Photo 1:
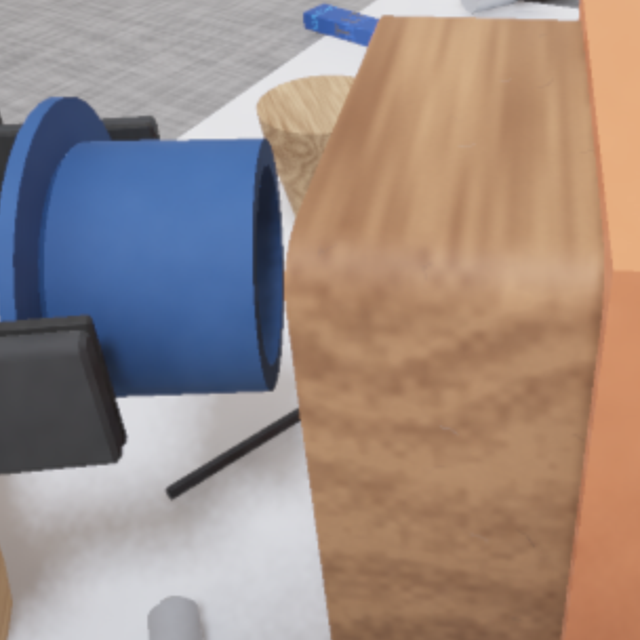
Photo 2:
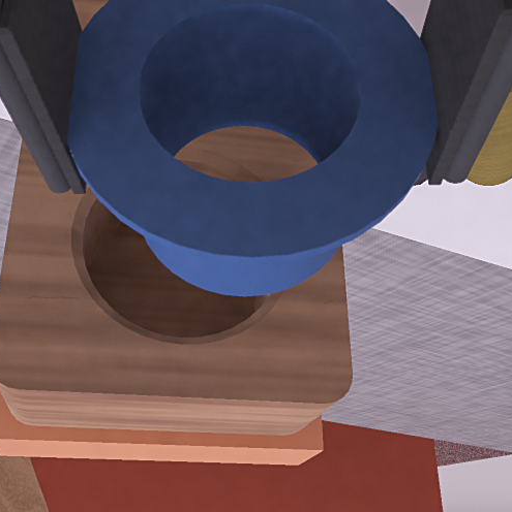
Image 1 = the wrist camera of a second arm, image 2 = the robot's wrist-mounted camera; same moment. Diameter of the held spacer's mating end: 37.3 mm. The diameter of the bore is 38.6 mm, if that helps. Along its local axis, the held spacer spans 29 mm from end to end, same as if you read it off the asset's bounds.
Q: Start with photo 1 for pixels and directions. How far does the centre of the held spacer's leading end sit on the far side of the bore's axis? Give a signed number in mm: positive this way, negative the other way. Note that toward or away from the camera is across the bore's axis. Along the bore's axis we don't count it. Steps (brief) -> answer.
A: Photo 1: leading end at (270, 264), bore at (361, 299)
Photo 2: leading end at (243, 196), bore at (185, 238)
Let g be the gap along the axis, d the offset away from photo 1's camera, and s the offset downward in photo 1
s ≈ -4.3 mm
In photo 1 it looks 13.8 mm out along the axis: 0.99 g - 0.17 d = 13.8
In photo 2 it looks 9.6 mm out along the axis: 0.48 g + 0.67 d + 0.57 s = 9.6
Solving: g = 15.2 mm, d = 7.1 mm
Answer: +7.1
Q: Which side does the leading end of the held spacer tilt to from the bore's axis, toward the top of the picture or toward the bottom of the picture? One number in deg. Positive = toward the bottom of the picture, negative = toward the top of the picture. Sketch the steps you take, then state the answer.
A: Leading end at (270, 264)
20 mm back along its center line: (133, 268)
If it were straight, that would be at (140, 257)
The difference has a component of 11.7 px toward the bottom of the picture
At about 6.74 px/mm, that's 11.7 / 6.74 = 1.7 mm
Its tail end leans asin(1.7 / 20) = 5° that way, so its leading end points toward the top of the picture
Answer: -5
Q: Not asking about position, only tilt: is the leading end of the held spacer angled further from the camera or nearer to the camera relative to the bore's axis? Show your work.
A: Leading end at (270, 264)
20 mm back along its center line: (133, 268)
If it were straight, that would be at (140, 257)
The difference has a component of 8.4 px nearer to the camera
At about 2.86 px/mm, that's 8.4 / 2.86 = 2.9 mm
Its tail end leans asin(2.9 / 20) = 8° that way, so its leading end points further from the camera
Answer: Further
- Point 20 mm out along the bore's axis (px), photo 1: (221, 291)
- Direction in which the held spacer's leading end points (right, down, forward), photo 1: [1.00, -0.03, 0.06]
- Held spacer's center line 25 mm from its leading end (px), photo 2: (248, 105)
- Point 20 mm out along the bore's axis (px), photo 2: (199, 182)
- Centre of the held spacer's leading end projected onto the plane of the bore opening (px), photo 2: (228, 237)
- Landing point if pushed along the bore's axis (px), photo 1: (371, 269)
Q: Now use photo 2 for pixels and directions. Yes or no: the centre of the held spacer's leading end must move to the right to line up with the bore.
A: No
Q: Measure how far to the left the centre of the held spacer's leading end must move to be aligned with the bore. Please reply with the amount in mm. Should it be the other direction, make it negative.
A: +7.8
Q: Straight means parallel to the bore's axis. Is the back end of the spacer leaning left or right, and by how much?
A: Left, 9°
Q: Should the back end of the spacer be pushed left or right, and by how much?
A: Right, 9°
